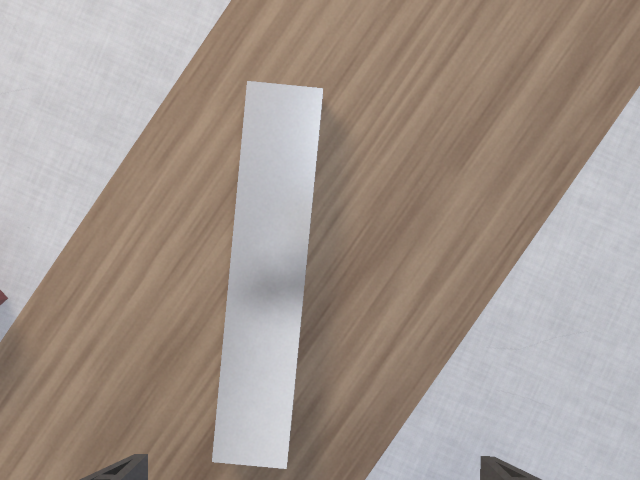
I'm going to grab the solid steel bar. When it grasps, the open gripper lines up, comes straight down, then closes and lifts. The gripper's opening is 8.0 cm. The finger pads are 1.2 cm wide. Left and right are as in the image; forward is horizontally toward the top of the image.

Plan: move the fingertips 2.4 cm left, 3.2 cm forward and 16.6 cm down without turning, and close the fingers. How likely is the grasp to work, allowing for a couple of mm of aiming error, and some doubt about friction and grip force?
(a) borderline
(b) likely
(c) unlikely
a
